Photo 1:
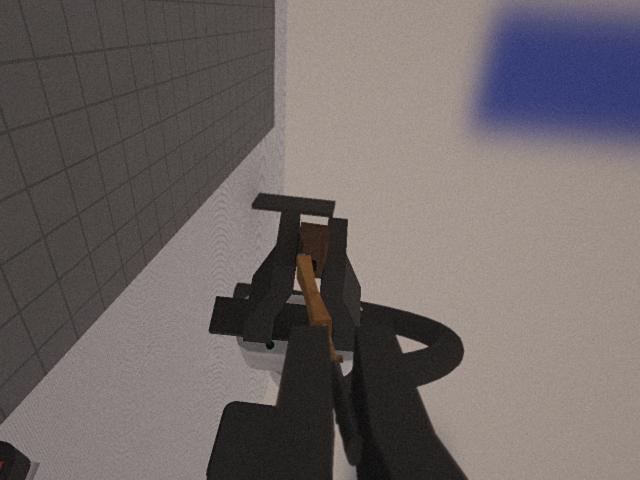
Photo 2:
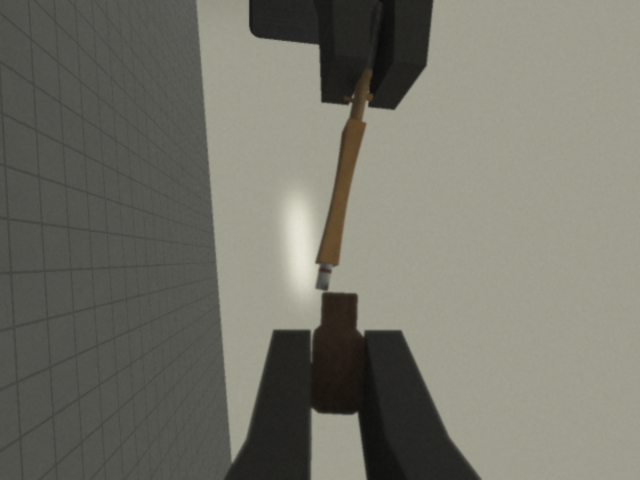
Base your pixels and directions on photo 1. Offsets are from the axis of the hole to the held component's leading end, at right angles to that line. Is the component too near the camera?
Yes
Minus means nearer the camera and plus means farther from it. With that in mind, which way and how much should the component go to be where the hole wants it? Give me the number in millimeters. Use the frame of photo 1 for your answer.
+3 mm
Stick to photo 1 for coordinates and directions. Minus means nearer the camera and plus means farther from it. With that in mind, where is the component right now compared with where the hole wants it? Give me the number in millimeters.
-3 mm
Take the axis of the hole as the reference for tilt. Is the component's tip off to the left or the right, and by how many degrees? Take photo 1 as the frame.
The left, 9°
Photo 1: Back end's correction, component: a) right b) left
b
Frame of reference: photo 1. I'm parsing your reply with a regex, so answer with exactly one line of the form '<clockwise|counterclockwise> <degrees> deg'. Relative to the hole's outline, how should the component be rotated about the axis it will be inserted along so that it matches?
clockwise 8 deg
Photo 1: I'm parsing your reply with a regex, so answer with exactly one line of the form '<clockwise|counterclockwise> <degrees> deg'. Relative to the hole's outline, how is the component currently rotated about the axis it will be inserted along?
counterclockwise 8 deg
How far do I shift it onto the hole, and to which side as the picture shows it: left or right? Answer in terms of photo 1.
4 mm to the right
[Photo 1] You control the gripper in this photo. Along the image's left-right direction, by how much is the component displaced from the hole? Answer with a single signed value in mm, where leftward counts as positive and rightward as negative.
+4 mm
